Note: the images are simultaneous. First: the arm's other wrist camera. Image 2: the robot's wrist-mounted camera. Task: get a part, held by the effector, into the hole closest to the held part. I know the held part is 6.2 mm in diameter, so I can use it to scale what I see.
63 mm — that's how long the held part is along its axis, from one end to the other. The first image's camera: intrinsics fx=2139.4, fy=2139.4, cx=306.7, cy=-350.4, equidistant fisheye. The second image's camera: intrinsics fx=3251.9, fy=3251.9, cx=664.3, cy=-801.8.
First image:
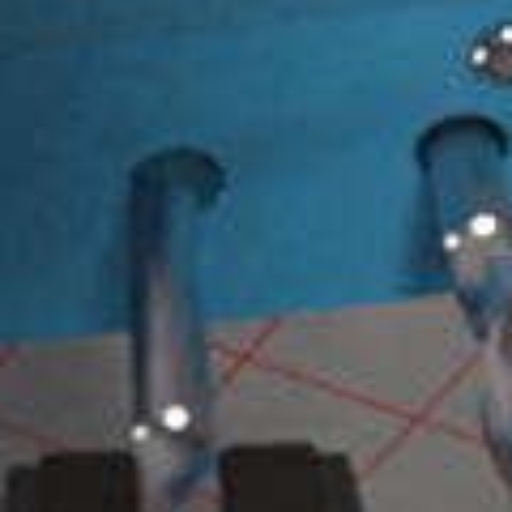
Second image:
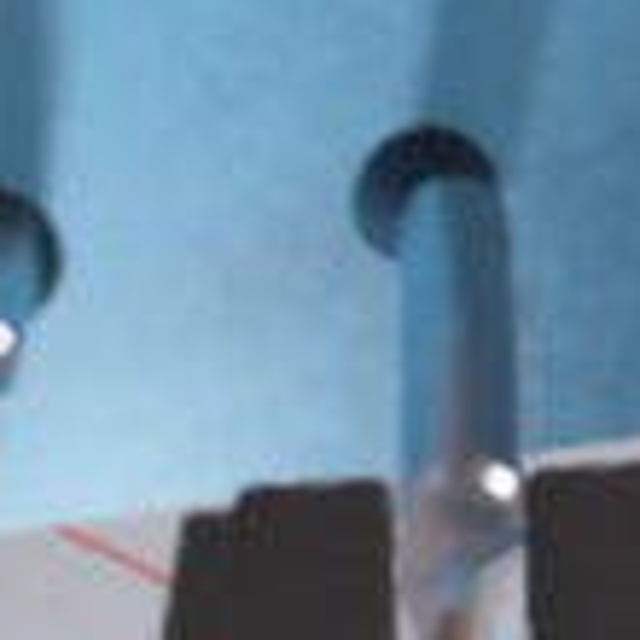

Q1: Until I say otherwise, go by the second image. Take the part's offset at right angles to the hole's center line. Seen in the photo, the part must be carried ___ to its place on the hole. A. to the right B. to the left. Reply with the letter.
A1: B
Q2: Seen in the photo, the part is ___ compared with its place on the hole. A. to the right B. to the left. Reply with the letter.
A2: A
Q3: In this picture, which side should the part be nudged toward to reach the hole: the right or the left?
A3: It should be nudged toward the left.
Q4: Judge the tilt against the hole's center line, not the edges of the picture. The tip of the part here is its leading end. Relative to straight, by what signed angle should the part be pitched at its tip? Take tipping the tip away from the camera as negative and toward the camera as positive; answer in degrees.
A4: -3°
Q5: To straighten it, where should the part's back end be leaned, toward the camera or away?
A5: It should be leaned toward the camera.
